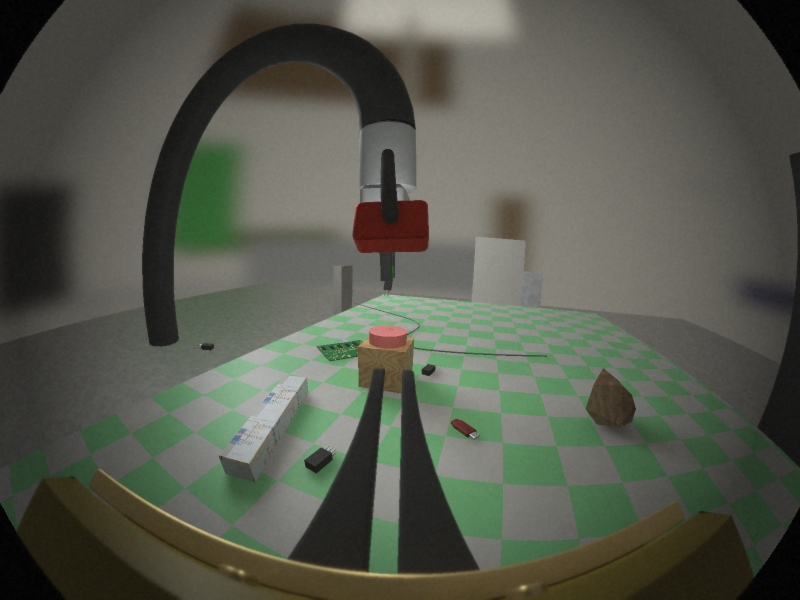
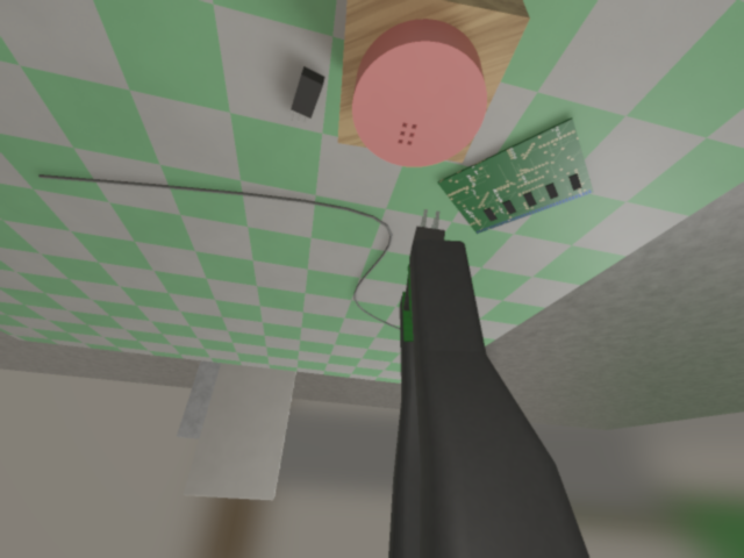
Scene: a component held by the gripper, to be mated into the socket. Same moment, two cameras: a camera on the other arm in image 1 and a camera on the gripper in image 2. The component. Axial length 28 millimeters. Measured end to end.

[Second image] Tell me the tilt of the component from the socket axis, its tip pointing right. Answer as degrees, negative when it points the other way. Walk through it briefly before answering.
Tip at (429, 218)
10 mm back along its center line: (426, 246)
If it were straight, that would be at (430, 245)
The difference has a component of 4.2 px left
At about 3.56 px/mm, that's 4.2 / 3.56 = 1.2 mm
Its back end leans asin(1.2 / 10) = 7° that way, so its tip points right
Answer: 7

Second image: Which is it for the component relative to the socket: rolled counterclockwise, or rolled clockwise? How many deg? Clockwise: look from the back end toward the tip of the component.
counterclockwise, 7 degrees

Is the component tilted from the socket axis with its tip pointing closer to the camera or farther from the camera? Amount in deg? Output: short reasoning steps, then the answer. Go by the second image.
Tip at (429, 218)
10 mm back along its center line: (426, 246)
If it were straight, that would be at (430, 245)
The difference has a component of 1.9 px farther from the camera
At about 2.08 px/mm, that's 1.9 / 2.08 = 0.9 mm
Its back end leans asin(0.9 / 10) = 5° that way, so its tip points closer to the camera
Answer: closer, 5 degrees

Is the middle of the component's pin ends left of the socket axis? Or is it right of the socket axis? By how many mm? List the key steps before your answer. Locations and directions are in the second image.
Tip at (429, 218), socket at (407, 134)
Gap along the axis ≈ 41.2 mm
Pushed straight in, it lands at (426, 130)
Its miss has a component of 19.1 px right
Scale that way ≈ 2.78 px/mm
Offset = 19.1 / 2.78 = 6.9 mm
Answer: right, 6.9 mm
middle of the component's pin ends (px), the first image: (386, 295)
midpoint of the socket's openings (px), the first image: (391, 329)
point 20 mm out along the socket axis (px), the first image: (391, 313)
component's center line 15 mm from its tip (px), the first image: (388, 283)
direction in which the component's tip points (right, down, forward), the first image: [-0.15, 0.99, 0.08]
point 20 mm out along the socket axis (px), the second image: (406, 172)
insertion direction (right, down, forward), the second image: [0.06, -0.86, 0.51]
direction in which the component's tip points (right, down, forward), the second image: [0.16, -0.90, 0.41]
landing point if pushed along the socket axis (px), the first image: (385, 329)

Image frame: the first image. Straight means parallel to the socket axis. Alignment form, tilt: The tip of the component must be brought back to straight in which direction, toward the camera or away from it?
The tip must be brought back 5° away from the camera.
